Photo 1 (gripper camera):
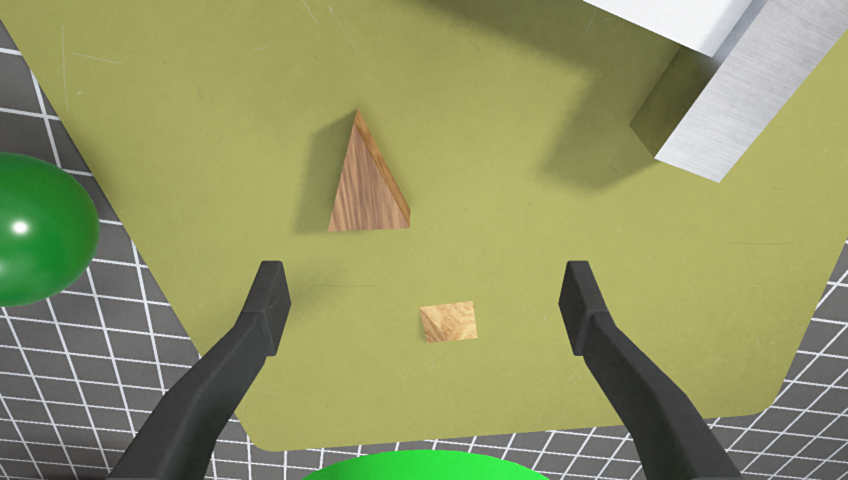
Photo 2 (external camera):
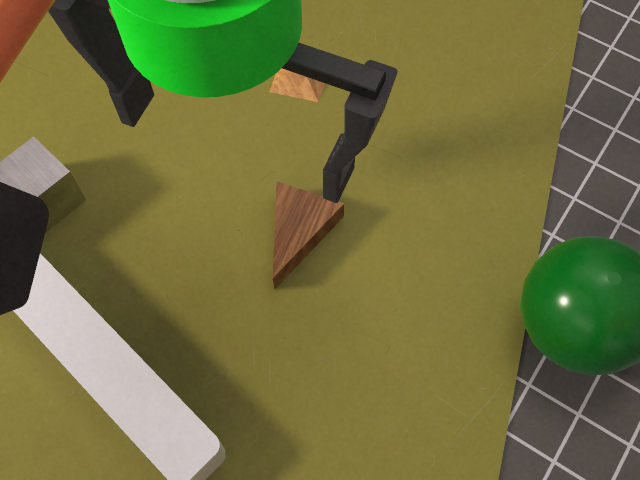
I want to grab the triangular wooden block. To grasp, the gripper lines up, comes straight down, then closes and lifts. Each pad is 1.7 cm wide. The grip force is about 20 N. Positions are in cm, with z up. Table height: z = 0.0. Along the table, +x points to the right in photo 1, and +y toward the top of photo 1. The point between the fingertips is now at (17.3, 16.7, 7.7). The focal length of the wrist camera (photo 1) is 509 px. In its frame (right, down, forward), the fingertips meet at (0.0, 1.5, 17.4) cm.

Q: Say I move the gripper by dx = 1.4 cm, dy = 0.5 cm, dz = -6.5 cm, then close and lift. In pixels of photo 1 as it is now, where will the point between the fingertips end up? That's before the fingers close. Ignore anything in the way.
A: (457, 176)

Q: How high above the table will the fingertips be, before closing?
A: 1.2 cm

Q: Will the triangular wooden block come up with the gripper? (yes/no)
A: no

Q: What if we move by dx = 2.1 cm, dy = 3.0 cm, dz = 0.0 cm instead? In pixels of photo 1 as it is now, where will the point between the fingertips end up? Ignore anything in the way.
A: (492, 208)

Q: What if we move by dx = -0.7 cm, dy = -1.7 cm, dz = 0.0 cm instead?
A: (406, 318)

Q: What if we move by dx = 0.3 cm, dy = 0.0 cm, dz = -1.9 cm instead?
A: (433, 249)
